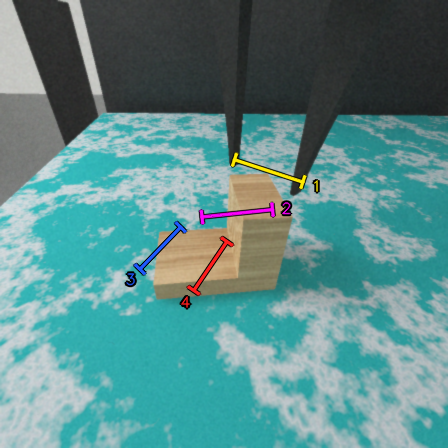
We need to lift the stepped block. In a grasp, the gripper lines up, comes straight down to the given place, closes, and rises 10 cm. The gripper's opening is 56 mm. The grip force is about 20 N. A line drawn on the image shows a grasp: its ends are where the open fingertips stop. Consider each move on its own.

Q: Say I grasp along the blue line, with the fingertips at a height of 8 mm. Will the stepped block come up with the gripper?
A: No.

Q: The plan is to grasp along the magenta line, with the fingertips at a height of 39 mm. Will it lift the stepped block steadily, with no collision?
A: Yes.
